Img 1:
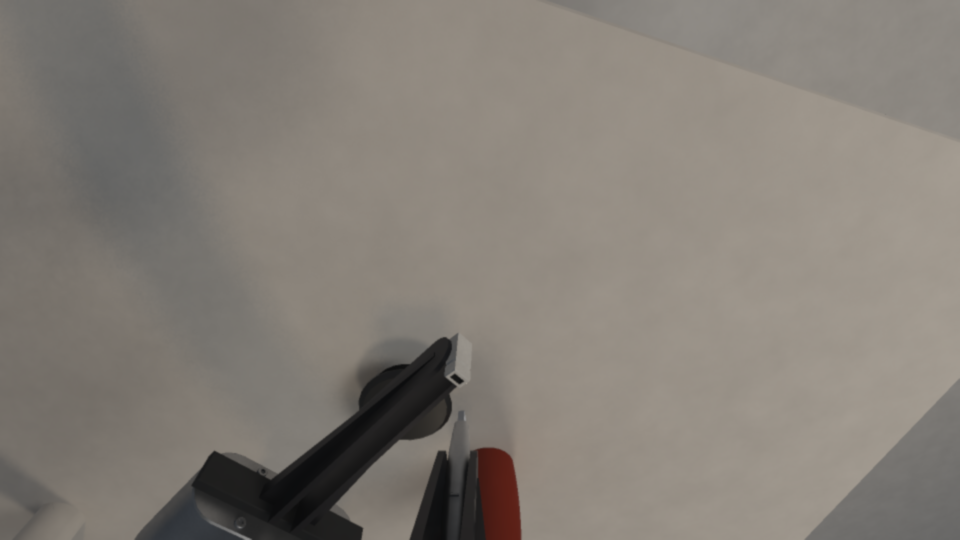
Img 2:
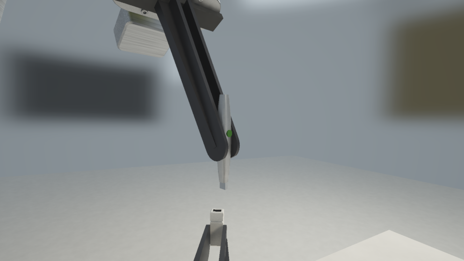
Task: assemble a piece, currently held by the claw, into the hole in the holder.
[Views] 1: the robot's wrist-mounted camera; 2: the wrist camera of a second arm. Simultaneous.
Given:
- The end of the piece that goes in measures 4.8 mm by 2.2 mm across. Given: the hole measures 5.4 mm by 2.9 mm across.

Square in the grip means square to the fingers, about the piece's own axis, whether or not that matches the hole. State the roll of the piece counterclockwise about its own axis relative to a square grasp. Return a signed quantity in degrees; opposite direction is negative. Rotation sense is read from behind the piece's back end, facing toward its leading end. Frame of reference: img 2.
5
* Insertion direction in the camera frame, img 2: [-0.01, 0.99, 0.12]

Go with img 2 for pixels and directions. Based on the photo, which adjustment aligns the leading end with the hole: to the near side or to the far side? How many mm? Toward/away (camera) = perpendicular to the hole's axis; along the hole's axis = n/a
1 mm to the far side

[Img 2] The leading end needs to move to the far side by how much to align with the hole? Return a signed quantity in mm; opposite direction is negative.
1
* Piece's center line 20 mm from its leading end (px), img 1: (458, 464)
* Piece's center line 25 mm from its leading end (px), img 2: (223, 150)
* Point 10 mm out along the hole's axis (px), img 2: (217, 195)
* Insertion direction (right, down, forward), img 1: [0.02, -0.50, 0.87]
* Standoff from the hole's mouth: 15 mm
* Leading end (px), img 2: (223, 188)
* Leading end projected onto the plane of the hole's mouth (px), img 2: (223, 210)
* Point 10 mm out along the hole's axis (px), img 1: (455, 398)
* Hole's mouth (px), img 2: (217, 210)
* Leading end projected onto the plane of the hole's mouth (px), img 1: (464, 385)
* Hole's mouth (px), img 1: (457, 379)

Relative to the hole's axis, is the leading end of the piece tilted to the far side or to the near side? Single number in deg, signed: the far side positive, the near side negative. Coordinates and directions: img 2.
0
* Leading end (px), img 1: (462, 415)

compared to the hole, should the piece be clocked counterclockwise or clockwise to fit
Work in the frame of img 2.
counterclockwise

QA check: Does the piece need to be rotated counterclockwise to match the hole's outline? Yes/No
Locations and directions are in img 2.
Yes
